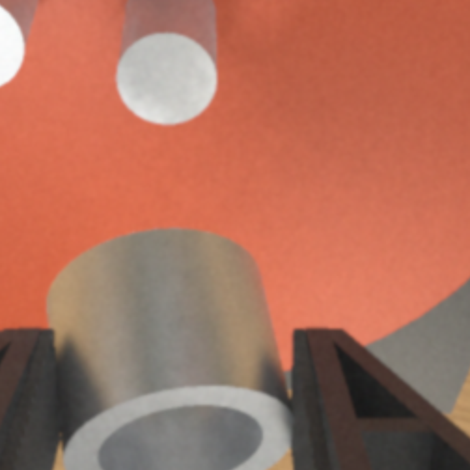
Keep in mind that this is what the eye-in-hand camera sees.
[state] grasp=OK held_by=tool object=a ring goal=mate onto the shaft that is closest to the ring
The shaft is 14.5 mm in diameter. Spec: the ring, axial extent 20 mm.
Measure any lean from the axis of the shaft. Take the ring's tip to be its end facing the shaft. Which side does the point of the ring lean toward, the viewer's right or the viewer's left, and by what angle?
The viewer's left, 11°
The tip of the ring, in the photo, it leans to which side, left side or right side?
left
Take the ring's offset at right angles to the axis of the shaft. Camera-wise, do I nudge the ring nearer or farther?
nearer
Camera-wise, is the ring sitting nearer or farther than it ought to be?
farther
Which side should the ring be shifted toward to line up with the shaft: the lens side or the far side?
the lens side
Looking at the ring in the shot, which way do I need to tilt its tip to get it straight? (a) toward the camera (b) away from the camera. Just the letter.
b
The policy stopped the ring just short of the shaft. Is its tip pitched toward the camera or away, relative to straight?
Its tip is pitched toward the camera.
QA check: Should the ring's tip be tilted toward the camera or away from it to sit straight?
The tip should be tilted 18° away from the camera.
